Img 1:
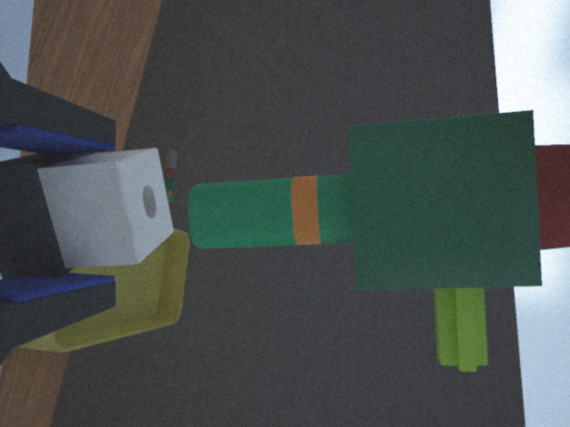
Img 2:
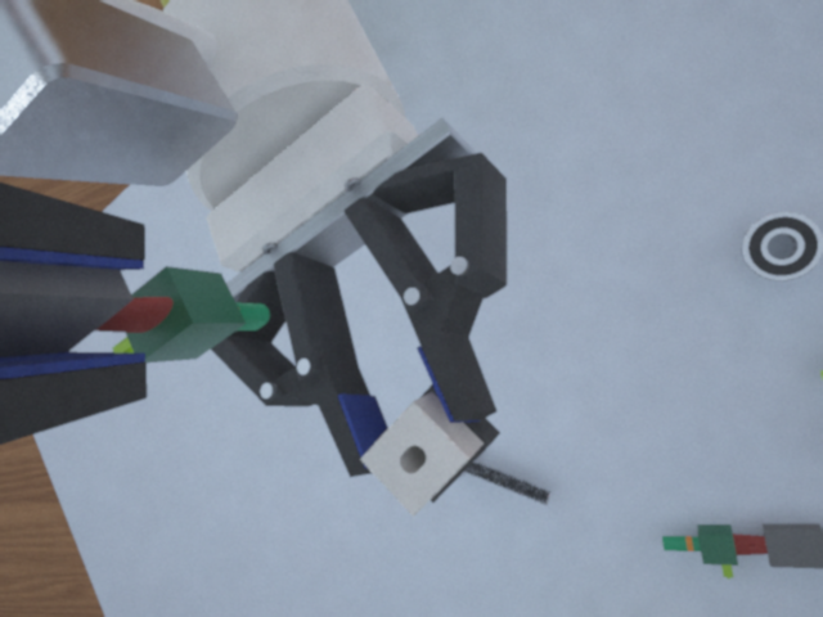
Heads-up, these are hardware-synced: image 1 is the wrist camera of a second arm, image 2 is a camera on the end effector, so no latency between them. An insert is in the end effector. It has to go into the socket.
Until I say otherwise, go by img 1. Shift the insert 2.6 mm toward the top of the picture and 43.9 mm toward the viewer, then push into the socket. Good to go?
No. That move goes the wrong way. Tilt the insert's tail end 3° away from the viewer, pivoting on its tip. Turn it 16° anticlockwise, as seen from its tail end. Move the insert 2.6 mm toward the top of the picture and 43.9 mm away from the viewer. Then push it straight in.
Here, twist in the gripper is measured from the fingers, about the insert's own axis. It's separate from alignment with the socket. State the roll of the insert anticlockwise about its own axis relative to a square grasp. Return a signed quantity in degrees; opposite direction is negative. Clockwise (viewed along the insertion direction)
31
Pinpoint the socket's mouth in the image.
[149, 201]
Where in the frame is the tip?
[197, 216]
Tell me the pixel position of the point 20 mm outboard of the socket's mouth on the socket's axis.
[238, 194]
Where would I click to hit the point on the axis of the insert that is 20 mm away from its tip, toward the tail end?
[401, 205]
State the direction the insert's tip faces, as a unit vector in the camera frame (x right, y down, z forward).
[-0.98, 0.05, 0.17]
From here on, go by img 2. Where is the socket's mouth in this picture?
[412, 459]
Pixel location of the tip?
[258, 317]
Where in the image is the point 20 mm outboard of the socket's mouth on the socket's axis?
[382, 483]
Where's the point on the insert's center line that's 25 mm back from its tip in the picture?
[171, 315]
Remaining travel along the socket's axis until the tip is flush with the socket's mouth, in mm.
26.3 mm
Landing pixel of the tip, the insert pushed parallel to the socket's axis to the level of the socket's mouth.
[316, 315]
